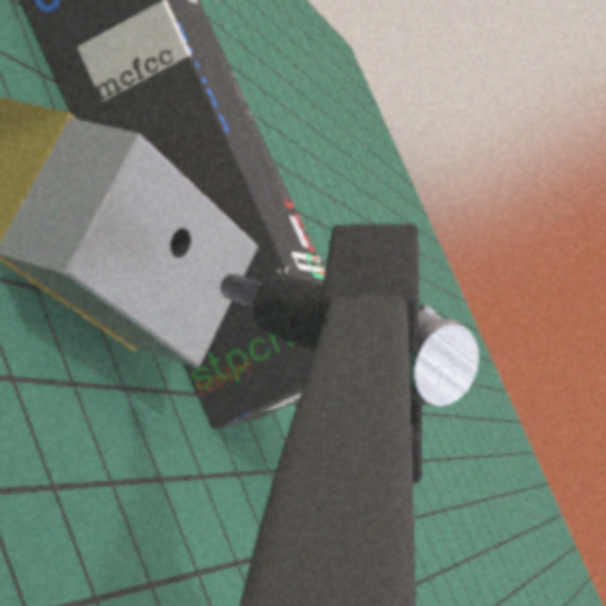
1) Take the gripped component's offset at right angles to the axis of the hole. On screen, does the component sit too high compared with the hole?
No
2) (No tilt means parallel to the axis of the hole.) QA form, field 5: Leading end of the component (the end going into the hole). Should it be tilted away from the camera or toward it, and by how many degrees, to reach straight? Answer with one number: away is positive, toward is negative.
-20°
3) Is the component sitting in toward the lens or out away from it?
in
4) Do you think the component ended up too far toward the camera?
Yes
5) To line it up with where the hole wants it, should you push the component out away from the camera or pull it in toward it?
Push out
